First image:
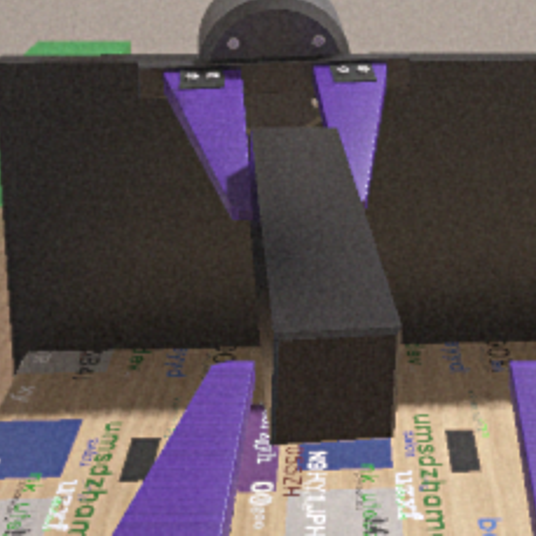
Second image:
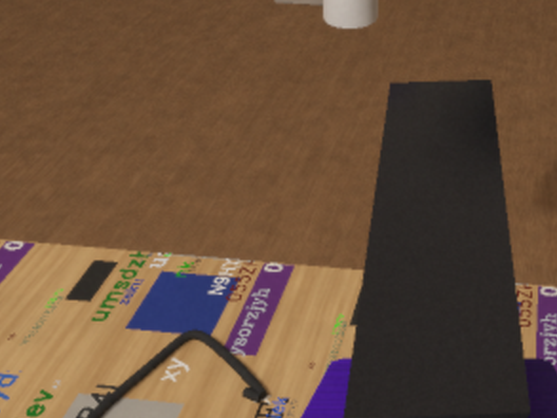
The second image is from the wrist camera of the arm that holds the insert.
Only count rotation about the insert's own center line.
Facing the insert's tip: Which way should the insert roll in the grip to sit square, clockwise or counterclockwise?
counterclockwise
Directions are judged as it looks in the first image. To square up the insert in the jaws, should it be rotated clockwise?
no
